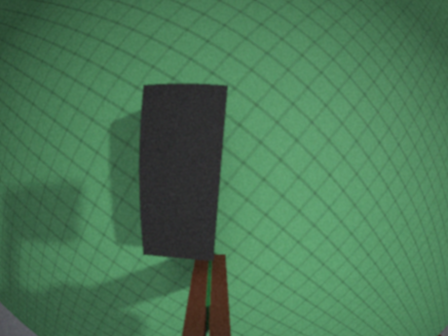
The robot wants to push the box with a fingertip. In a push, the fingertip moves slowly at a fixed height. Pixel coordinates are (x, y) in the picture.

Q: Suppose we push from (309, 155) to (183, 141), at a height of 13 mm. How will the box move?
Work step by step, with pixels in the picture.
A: In the picture, it goes mostly left.
The center of mass is at (185, 170).
The push's line passes above the center of mass.
Pushing left, above the center of mass, turns it counterclockwise.
Answer: It slides, and turns counterclockwise by about 30° (seen from above).
